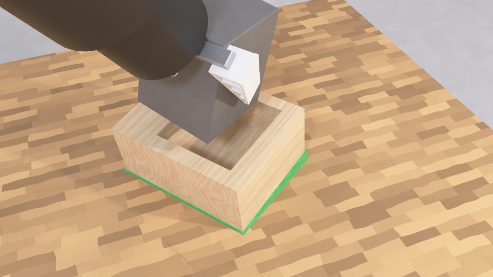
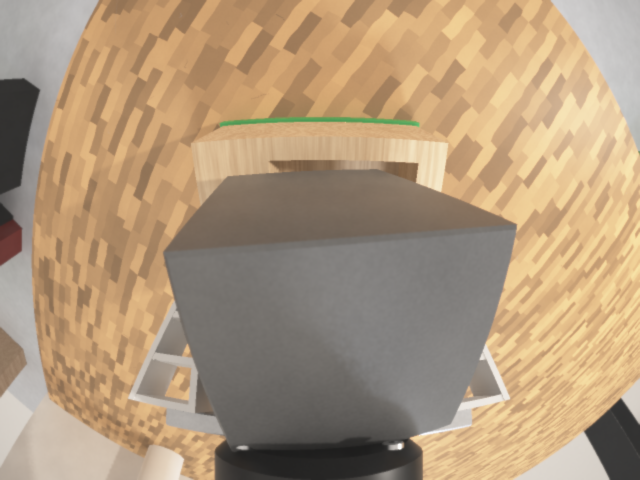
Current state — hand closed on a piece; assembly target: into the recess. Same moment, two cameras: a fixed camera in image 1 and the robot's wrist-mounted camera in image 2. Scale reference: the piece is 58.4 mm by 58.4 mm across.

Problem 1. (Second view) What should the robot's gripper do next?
Tilt the piece's back end 11 degrees to the left and 10 degrees away from the viewer, pivoting on its leading end. Move the piece 15.6 mm to the right. Then guide it straight in.
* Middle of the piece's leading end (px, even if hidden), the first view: (199, 101)
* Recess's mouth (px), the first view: (219, 122)
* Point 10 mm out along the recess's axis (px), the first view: (218, 112)
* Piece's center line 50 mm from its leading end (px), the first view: (207, 41)
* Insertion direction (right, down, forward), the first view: [0.08, 0.68, 0.73]
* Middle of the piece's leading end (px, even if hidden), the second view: (306, 242)
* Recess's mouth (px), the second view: (342, 228)
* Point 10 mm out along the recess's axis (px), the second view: (344, 239)
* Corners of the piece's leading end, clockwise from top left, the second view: (229, 177), (374, 170), (368, 294), (245, 307)
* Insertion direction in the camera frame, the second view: [0.00, -0.51, 0.86]
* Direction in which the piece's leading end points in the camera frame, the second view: [-0.18, -0.34, 0.92]
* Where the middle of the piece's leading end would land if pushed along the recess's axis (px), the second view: (307, 227)
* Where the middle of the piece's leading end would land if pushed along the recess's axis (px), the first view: (202, 114)
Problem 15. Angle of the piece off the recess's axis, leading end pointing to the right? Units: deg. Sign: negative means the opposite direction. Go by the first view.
-14
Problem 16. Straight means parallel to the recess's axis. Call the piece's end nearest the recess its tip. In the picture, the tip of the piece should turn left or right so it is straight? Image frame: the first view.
right
